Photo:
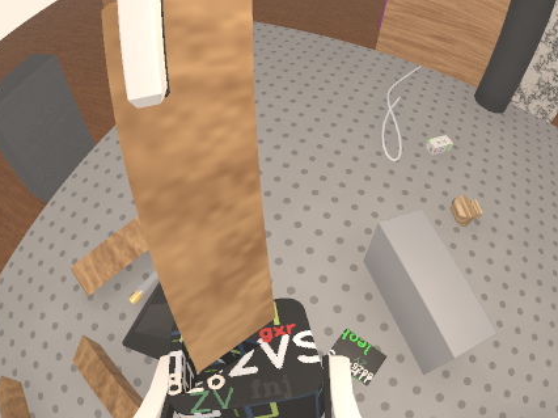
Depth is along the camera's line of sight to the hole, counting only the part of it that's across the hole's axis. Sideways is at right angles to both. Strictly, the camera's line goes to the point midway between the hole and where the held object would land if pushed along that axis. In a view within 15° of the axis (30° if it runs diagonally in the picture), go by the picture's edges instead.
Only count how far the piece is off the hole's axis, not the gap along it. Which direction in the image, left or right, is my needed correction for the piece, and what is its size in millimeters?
Left, 7 mm

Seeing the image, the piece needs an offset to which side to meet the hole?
The left

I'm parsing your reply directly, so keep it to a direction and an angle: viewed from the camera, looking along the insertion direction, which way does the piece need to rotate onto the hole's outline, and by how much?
clockwise 4°

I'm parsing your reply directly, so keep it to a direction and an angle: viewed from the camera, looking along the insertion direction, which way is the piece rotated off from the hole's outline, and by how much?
counterclockwise 4°

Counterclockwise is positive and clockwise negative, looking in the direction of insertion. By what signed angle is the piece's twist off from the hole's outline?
+4°
